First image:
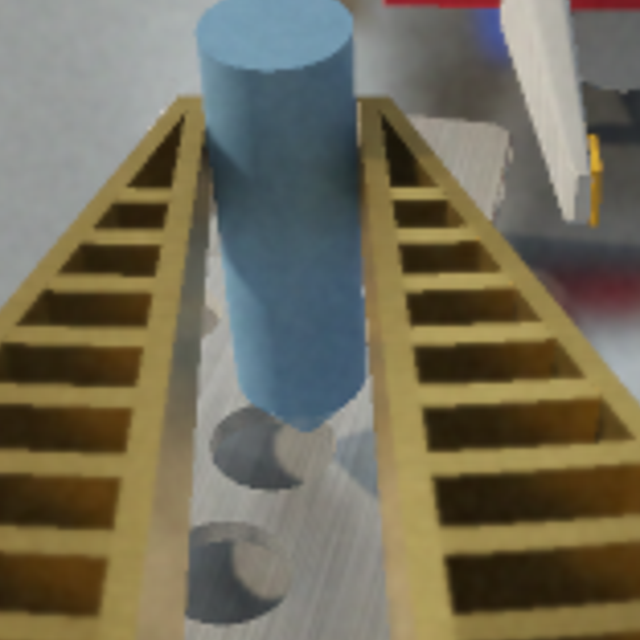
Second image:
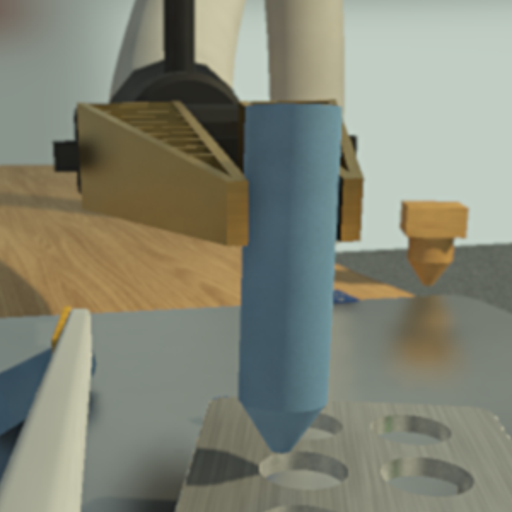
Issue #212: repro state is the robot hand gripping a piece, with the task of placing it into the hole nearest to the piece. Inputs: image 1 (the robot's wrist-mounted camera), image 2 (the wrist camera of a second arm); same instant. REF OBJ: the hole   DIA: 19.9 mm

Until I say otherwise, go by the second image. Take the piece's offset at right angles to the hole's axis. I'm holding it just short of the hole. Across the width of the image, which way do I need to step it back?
To the right.
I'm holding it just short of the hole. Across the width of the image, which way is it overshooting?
To the left.
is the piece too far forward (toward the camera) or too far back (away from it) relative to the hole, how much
too far forward, 2 mm
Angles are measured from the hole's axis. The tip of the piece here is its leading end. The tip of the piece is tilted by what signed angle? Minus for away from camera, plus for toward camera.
+3°
